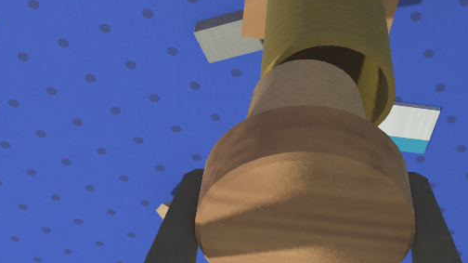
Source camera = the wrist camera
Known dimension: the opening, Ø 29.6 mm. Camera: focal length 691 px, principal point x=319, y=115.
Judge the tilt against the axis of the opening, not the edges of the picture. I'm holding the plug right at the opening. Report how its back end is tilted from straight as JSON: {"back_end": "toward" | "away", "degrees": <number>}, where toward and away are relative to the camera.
{"back_end": "toward", "degrees": 3}
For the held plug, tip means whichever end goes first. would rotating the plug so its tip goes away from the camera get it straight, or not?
no
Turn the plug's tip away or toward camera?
toward
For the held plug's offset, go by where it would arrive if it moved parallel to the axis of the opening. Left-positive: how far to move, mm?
-5 mm
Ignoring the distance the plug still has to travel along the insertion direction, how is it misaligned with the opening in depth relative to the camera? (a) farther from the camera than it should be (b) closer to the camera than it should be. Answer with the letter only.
b
